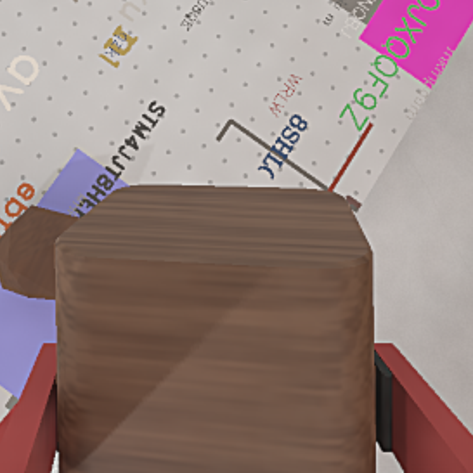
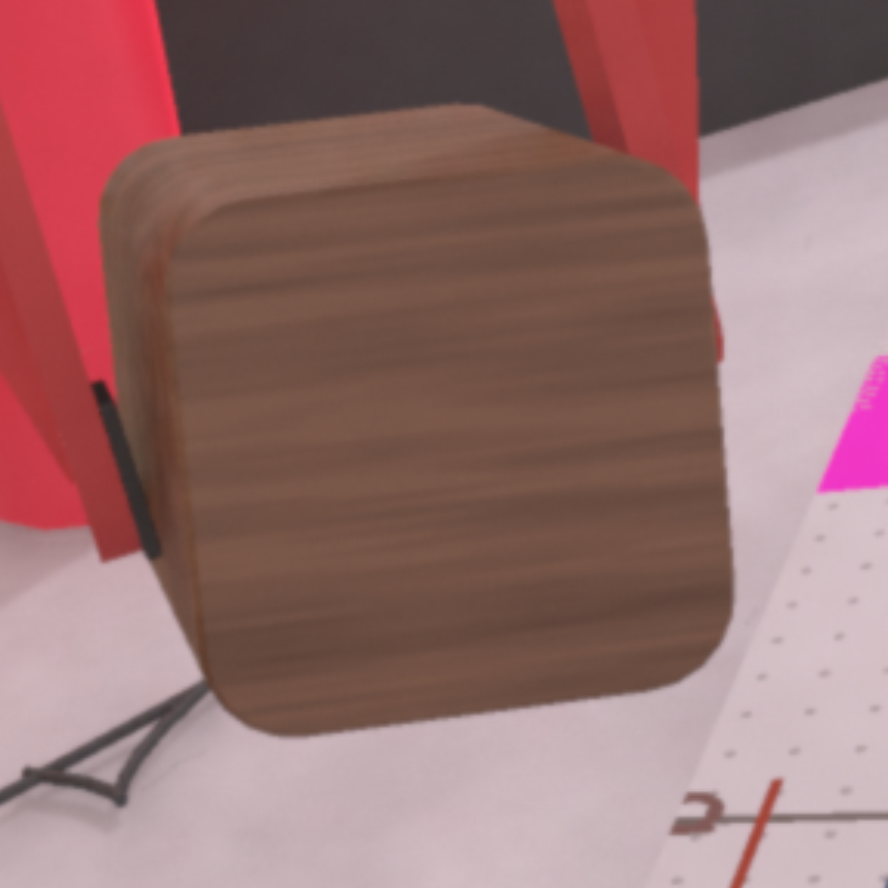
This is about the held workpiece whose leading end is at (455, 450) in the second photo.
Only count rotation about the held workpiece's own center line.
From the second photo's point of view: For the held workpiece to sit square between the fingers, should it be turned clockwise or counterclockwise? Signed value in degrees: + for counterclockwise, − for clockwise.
11
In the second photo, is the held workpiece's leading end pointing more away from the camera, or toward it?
toward
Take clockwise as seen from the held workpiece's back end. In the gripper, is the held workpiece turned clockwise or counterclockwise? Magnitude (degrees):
counterclockwise, 11°
